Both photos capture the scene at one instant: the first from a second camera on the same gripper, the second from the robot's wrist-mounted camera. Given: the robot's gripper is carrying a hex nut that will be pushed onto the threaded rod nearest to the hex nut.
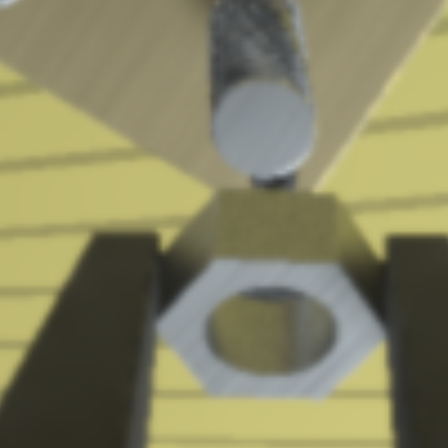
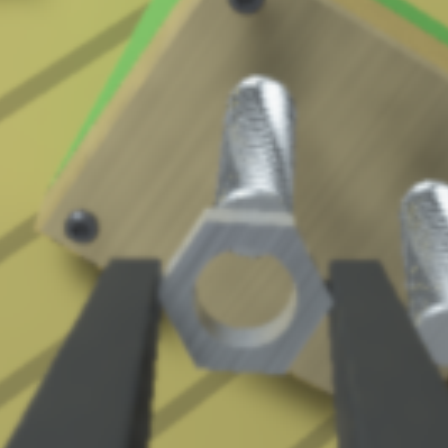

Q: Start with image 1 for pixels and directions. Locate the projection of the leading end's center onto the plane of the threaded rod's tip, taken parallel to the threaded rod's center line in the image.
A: [264, 171]

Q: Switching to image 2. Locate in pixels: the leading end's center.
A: [244, 281]

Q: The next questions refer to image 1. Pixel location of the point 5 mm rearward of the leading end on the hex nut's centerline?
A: [271, 301]

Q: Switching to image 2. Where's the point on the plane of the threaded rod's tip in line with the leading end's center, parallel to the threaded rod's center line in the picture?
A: [251, 195]

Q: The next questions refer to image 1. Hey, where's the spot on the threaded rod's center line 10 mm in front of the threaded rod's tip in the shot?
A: [267, 169]

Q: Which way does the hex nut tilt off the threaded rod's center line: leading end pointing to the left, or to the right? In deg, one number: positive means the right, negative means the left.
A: 4

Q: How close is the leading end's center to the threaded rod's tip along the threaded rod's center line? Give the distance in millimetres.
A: 19.3 mm

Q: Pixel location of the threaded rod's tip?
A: [263, 128]

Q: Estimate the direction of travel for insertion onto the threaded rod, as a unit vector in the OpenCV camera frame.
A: [-0.05, -0.18, 0.98]

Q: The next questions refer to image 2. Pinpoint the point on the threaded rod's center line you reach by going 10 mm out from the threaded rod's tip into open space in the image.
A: [248, 269]

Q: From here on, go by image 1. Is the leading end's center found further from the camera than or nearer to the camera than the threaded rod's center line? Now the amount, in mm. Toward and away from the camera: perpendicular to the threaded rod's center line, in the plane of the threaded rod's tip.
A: 4.2 mm further

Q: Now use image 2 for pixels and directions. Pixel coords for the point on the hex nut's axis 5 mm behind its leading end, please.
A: [244, 291]

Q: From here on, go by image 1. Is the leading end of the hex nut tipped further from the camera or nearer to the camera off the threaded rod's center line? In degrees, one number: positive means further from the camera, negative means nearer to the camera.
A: -21

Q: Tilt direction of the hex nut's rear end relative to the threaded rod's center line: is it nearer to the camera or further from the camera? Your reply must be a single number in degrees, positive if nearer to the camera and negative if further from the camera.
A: -21

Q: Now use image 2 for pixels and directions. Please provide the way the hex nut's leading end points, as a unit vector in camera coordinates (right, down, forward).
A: [-0.02, 0.04, 1.00]

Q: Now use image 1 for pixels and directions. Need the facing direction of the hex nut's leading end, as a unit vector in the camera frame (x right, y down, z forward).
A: [-0.01, -0.52, 0.85]

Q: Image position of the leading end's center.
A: [271, 257]

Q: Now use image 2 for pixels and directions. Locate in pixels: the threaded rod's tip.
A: [252, 225]
